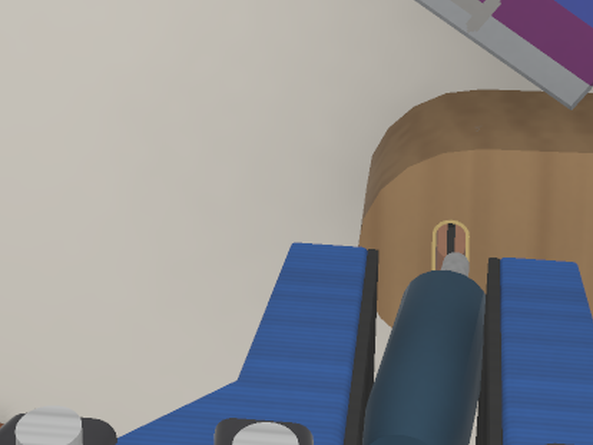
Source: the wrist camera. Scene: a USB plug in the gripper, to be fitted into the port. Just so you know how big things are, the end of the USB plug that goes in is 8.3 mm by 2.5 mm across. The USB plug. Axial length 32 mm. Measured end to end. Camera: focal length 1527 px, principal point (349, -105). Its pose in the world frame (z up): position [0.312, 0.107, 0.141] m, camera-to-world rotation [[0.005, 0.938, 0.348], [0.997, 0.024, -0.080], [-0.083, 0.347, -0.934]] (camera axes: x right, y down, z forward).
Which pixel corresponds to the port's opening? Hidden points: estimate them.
(450, 261)
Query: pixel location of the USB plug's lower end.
(454, 290)
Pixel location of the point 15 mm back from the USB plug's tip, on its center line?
(433, 371)
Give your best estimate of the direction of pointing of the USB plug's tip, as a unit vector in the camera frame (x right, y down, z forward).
[0.19, -0.22, 0.96]
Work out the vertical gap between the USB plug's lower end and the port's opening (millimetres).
4.1
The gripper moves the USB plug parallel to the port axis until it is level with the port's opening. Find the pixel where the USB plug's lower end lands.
(455, 266)
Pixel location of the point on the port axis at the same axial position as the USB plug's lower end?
(449, 285)
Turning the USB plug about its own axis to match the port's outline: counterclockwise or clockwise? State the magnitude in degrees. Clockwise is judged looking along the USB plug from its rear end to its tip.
2 degrees counterclockwise
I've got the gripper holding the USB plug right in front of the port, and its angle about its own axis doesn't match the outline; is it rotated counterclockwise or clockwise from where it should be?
It's rotated 2° clockwise from where it should be.
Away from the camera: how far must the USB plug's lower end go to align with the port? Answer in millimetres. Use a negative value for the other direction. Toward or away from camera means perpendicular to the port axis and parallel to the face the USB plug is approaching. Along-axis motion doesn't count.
-0.6
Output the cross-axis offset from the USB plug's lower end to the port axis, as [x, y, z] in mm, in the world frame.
[-0.6, -0.5, 0.0]
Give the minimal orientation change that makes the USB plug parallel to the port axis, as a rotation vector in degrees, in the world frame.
[-6, 7, 0]
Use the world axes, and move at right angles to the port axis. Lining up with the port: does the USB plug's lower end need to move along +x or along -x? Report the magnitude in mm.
0.6 mm -x
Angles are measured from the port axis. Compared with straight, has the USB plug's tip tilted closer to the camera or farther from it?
Farther from the camera.
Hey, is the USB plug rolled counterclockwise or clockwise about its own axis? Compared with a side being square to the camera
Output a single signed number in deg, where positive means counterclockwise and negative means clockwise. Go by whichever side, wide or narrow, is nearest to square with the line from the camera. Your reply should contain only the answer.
10
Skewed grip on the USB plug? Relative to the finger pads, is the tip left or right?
right
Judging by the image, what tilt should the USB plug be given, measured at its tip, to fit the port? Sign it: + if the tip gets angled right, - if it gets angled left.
-6°
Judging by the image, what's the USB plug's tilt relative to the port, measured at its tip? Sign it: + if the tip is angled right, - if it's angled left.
6°
